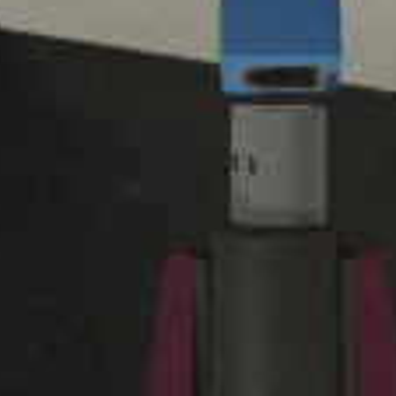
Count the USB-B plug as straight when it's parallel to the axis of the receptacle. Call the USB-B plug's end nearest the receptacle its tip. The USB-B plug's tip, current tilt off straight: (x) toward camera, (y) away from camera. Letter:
x
